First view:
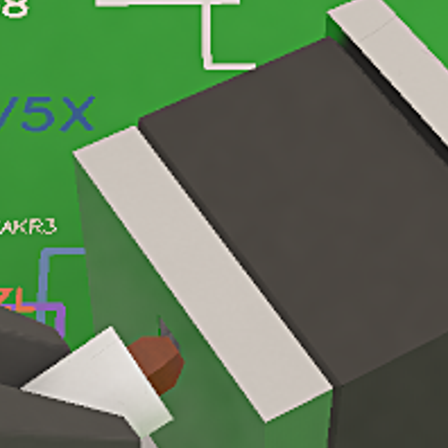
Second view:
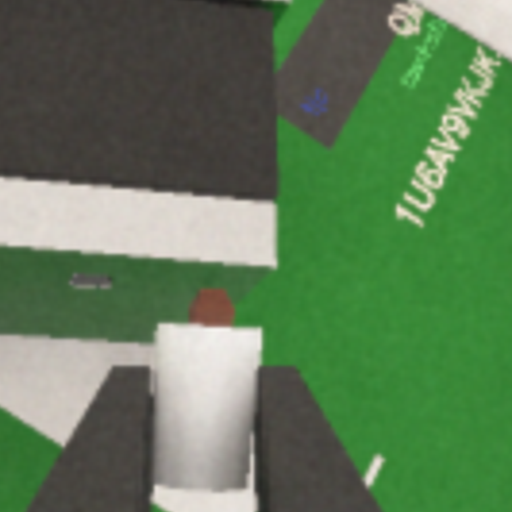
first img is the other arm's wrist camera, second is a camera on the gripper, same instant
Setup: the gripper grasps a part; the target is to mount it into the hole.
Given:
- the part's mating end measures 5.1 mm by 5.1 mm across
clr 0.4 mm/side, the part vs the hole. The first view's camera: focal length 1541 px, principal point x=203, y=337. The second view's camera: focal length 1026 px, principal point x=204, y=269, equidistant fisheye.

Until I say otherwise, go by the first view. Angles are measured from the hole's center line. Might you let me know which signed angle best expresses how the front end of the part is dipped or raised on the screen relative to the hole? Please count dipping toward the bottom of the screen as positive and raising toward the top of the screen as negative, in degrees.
-8°

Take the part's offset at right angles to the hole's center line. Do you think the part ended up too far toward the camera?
Yes

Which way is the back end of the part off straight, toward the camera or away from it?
Away from the camera, by 13°.
